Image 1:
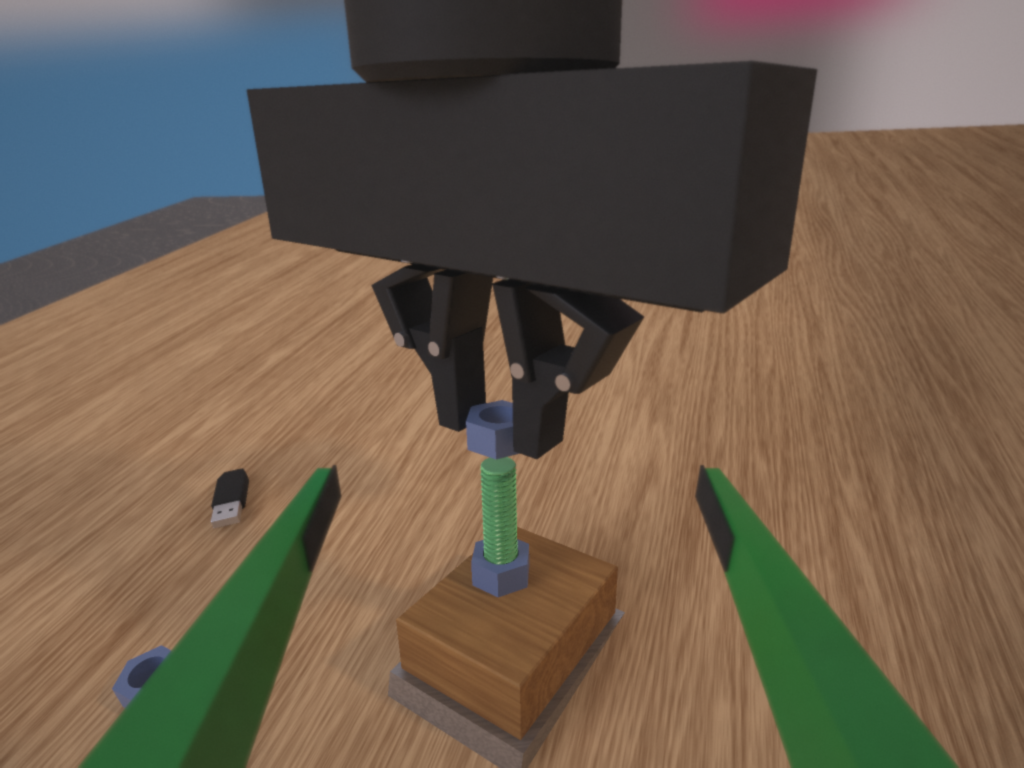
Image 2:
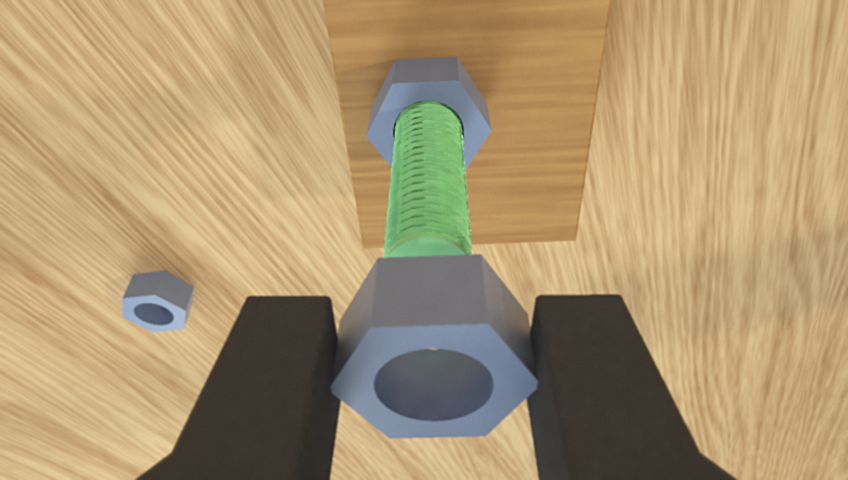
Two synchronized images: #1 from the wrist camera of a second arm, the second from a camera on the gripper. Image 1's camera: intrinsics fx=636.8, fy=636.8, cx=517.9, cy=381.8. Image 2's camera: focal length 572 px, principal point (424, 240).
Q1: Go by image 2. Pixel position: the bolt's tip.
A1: (427, 270)
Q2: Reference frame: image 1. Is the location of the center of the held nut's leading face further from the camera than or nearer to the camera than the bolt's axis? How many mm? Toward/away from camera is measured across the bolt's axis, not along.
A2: 0 mm
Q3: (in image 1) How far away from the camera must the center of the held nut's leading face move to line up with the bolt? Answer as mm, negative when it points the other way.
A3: 0
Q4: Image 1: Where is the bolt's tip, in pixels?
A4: (498, 464)
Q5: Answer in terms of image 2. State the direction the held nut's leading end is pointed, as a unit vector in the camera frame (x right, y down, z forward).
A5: [0.01, -0.64, 0.77]
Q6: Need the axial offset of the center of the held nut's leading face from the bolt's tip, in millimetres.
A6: 8
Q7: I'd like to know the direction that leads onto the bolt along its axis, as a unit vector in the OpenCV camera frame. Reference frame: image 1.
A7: [0.01, 0.92, 0.39]
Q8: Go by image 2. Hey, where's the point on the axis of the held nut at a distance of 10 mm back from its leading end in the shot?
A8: (433, 385)
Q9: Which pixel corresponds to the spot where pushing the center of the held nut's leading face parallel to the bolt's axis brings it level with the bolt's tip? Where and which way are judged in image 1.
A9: (500, 464)
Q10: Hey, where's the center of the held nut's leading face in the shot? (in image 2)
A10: (433, 315)
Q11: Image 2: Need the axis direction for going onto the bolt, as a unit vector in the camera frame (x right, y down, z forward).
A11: [0.01, -0.64, 0.77]
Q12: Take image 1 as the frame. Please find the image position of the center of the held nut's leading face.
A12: (499, 442)
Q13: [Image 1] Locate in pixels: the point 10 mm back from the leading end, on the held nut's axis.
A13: (498, 415)
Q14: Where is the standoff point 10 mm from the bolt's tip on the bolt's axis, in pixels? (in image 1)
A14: (497, 436)
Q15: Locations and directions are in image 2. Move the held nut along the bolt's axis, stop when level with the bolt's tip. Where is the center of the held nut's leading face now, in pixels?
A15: (433, 269)
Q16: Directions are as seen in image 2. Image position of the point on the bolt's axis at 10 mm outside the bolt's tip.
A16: (427, 329)
